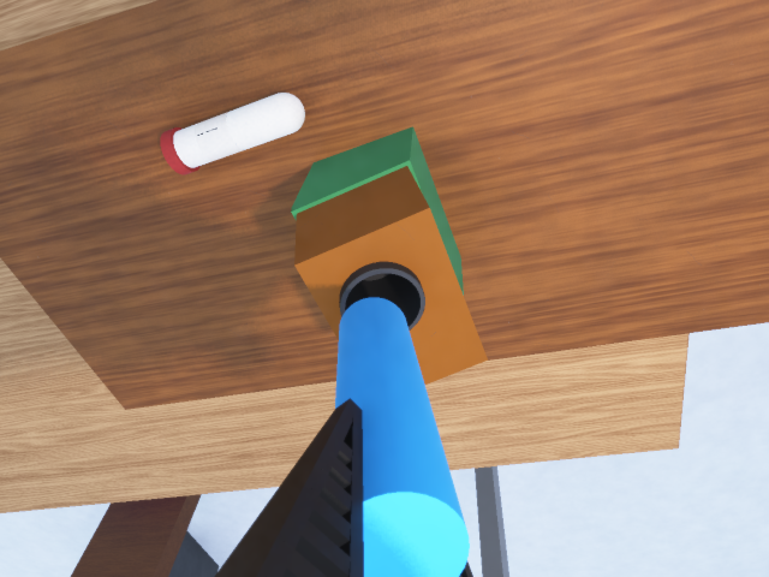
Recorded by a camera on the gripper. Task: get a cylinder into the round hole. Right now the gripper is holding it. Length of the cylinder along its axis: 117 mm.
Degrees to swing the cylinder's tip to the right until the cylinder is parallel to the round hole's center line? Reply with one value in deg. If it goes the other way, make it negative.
-1
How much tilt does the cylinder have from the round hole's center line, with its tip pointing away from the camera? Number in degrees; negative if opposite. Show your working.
If it were straight, the cylinder would be seen about 36° from end-on
It's seen about 22° from end-on
Its back end leans 36 - 22 = 14° nearer to the camera, so its tip points further from the camera
Final answer: 14
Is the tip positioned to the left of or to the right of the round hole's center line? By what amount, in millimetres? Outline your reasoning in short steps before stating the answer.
Tip at [373, 329], round hole at [383, 306]
Gap along the axis ≈ 15.8 mm
Pushed straight in, it lands at [369, 308]
Its miss has a component of 14.0 px to the left
Scale that way ≈ 2.26 px/mm
Offset = 14.0 / 2.26 = 6.2 mm
Final answer: left, 6.2 mm
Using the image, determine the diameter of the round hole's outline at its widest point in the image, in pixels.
76 px
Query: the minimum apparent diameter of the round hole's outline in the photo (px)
63 px
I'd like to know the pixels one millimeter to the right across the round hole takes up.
2.3
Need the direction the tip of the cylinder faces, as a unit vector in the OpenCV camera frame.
[-0.08, -0.30, 0.95]
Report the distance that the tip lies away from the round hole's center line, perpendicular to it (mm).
6.2 mm
